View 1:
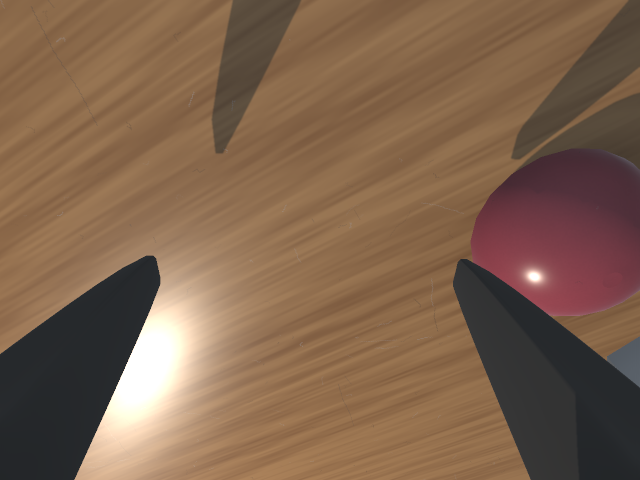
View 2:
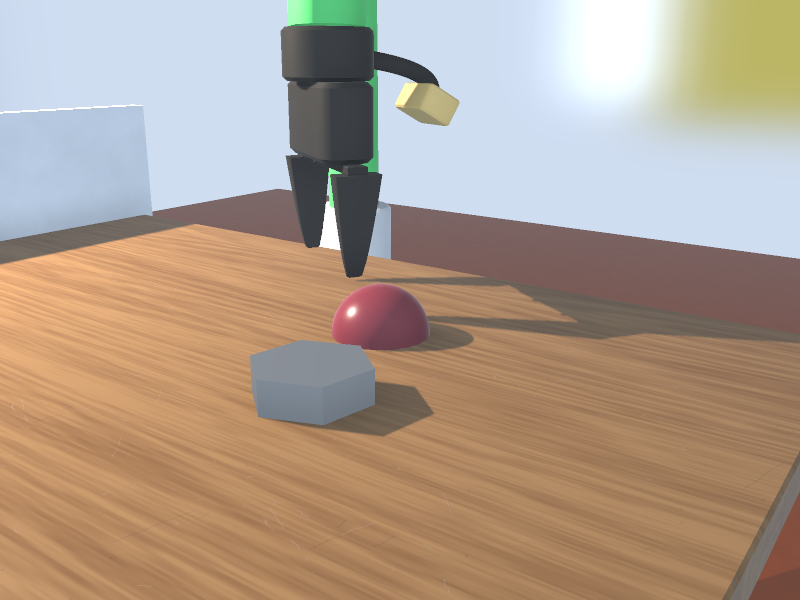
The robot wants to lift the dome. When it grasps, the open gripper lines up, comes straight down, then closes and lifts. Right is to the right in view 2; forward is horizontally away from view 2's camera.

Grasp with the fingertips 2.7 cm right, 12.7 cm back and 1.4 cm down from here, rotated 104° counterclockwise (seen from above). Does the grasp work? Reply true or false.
false
